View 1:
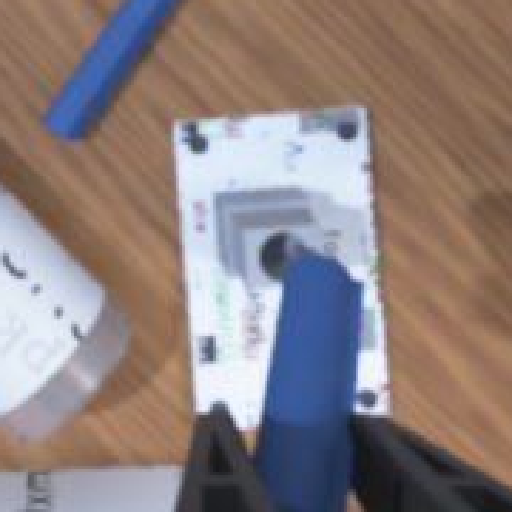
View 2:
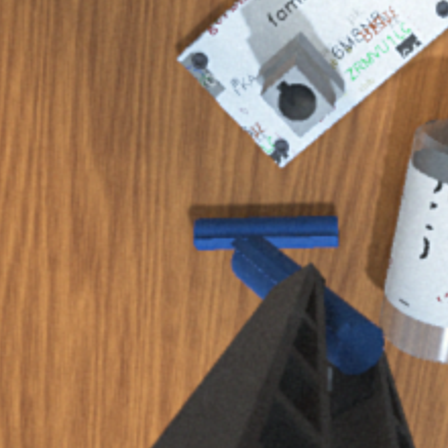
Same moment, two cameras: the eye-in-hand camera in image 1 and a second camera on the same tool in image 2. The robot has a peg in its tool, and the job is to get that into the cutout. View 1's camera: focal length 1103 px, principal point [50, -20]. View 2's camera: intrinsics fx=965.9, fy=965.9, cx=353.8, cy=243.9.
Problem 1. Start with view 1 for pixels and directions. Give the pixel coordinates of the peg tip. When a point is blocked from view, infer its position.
[318, 278]

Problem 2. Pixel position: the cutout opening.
[283, 257]

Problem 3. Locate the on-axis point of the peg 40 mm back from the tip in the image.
[292, 475]

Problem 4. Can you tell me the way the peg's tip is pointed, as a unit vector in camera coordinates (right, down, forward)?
[0.29, -0.43, 0.85]

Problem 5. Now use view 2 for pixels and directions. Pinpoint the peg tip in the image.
[252, 258]

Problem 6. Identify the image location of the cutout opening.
[297, 102]

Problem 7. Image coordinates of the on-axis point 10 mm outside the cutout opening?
[295, 112]

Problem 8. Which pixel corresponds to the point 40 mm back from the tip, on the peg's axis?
[336, 329]

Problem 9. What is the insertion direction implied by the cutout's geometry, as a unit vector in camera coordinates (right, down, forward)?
[0.00, -0.41, 0.91]

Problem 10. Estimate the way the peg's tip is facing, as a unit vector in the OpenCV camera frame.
[-0.51, -0.35, 0.79]

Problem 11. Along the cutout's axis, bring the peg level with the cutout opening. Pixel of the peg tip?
[274, 157]

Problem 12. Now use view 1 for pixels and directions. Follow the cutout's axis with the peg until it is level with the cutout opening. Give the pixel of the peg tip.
[242, 188]

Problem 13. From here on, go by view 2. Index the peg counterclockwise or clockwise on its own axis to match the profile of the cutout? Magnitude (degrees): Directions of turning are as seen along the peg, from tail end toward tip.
counterclockwise, 4.9 degrees

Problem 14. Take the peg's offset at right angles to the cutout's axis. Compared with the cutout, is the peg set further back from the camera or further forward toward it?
Further back

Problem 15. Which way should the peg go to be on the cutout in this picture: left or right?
right

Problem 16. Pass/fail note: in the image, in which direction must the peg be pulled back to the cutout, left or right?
Right

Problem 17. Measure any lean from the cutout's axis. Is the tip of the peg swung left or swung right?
It's swung left.

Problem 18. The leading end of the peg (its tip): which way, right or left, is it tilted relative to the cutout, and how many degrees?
Left, 29.6°

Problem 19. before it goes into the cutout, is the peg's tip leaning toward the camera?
no

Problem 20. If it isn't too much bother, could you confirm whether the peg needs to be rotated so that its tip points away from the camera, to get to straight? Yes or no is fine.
No
